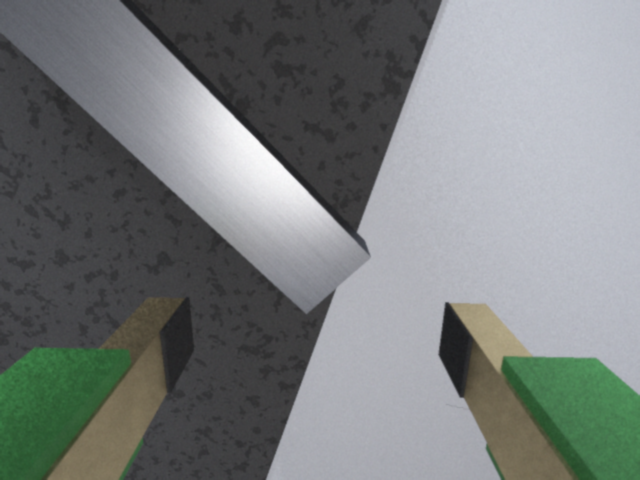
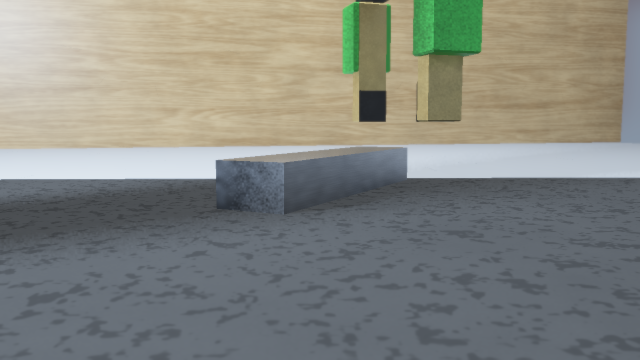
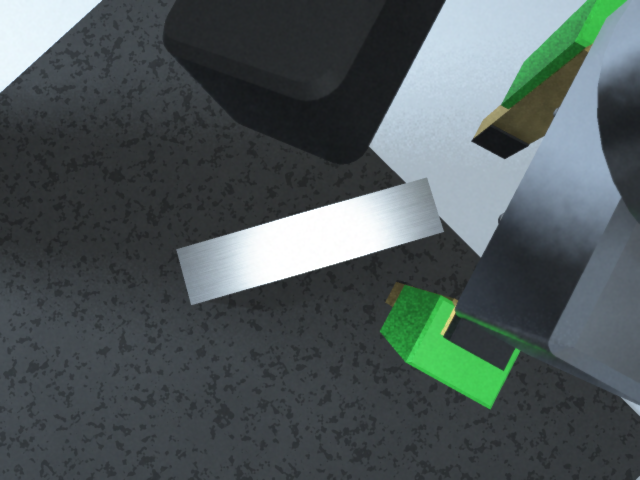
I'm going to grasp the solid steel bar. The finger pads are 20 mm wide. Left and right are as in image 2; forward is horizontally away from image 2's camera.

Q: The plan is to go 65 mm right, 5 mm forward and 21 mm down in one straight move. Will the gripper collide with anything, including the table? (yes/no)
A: no
